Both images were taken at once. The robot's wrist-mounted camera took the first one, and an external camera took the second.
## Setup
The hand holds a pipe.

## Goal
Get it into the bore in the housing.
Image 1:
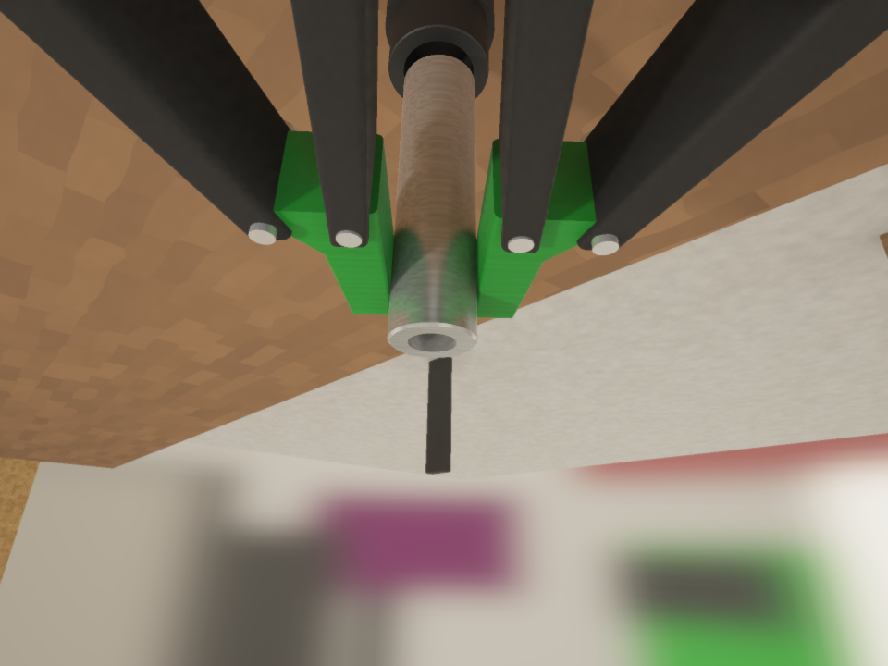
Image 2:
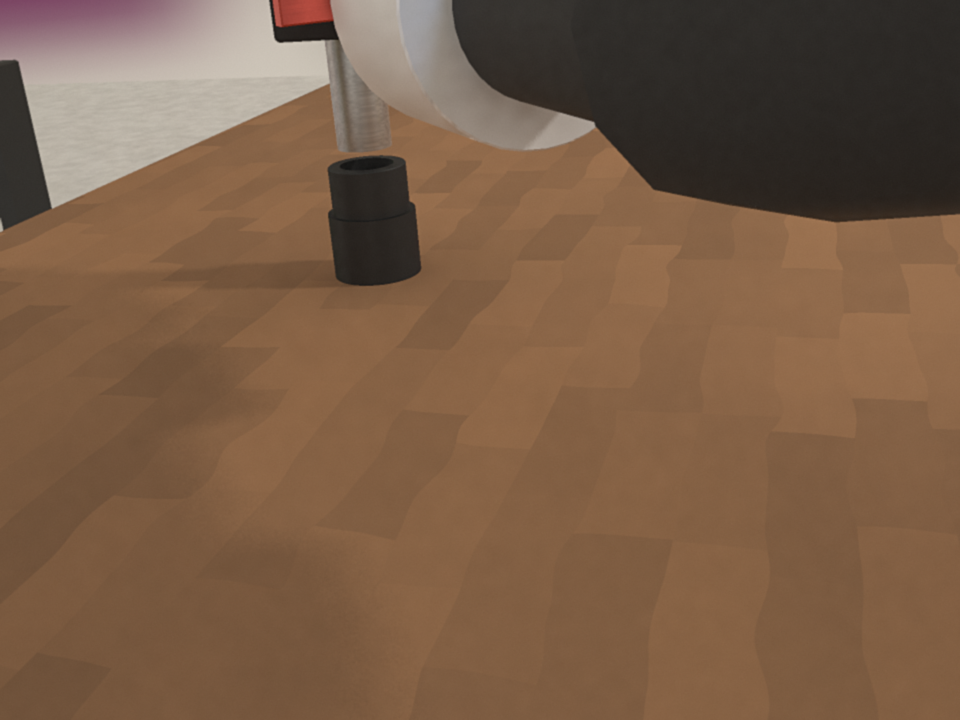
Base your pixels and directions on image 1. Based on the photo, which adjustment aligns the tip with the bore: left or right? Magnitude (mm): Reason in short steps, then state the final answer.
Tip at [439, 86], bore at [438, 73]
Gap along the axis ≈ 6.9 mm
Pushed straight in, it lands at [440, 69]
Its miss has a component of 1.3 px right
Scale that way ≈ 3.42 px/mm
Offset = 1.3 / 3.42 = 0.4 mm
Final answer: 0.4 mm left

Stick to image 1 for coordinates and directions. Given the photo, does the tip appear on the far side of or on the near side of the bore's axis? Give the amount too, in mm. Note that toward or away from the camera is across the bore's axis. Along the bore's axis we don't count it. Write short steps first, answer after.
Image 1: tip at [439, 86], bore at [438, 73]
Image 2: tip at [364, 146], bore at [366, 163]
Let g be the gap along the axis, d the offset away from image 1's camera, and s the offset to the right in image 1
s ≈ 0.4 mm
In image 1 it looks 3.3 mm out along the axis: 0.64 g + 0.77 d = 3.3
In image 2 it looks 6.4 mm out along the axis: 0.98 g + 0.2 d - 0.07 s = 6.4
Solving: g = 6.8 mm, d = -1.4 mm
Final answer: 1.4 mm to the near side

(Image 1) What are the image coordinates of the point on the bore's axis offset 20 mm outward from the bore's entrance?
[437, 124]

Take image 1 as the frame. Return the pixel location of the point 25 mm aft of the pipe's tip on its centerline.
[437, 154]

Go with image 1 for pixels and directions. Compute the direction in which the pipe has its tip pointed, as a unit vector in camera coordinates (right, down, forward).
[0.02, -0.92, 0.39]

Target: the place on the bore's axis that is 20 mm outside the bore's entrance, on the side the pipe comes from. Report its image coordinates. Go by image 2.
[360, 110]

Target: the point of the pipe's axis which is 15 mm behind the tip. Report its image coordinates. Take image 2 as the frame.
[360, 105]

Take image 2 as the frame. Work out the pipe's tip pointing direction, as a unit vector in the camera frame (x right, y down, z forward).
[0.07, 0.92, 0.39]

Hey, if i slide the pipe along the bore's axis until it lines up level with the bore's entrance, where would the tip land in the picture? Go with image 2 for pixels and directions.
[366, 164]
